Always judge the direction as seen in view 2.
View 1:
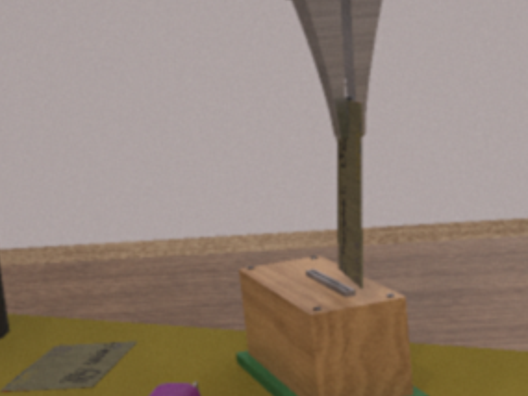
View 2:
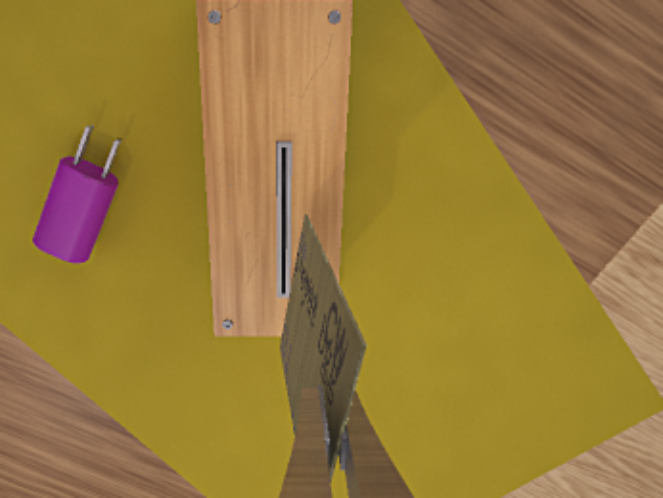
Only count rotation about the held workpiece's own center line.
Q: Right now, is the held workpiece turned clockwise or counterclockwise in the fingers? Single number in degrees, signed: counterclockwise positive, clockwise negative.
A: -9.3

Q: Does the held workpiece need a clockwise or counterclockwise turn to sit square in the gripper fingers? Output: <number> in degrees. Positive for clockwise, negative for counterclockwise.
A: -9.3
